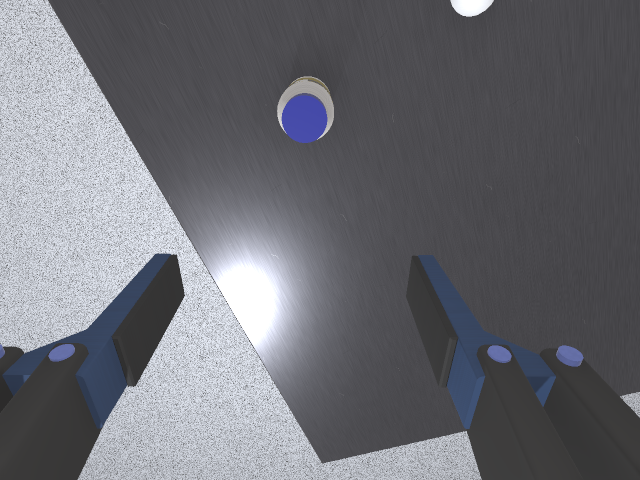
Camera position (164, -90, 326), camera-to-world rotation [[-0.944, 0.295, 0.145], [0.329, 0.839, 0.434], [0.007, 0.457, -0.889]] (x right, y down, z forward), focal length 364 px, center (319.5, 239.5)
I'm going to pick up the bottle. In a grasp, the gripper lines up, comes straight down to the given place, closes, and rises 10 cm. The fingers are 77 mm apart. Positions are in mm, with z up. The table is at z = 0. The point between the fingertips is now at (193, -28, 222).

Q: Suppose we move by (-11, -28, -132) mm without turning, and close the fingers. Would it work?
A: Yes

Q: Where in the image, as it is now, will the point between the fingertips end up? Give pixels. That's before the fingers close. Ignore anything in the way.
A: (306, 119)

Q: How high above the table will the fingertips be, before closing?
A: 90 mm

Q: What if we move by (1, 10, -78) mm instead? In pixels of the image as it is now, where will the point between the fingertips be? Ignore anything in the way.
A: (308, 212)

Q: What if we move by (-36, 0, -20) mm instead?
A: (388, 219)

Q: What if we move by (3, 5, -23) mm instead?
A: (295, 256)

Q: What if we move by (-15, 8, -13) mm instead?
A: (341, 262)

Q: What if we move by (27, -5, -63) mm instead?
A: (247, 214)

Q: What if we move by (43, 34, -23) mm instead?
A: (235, 334)

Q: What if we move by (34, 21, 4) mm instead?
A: (230, 353)

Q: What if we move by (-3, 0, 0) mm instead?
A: (303, 273)
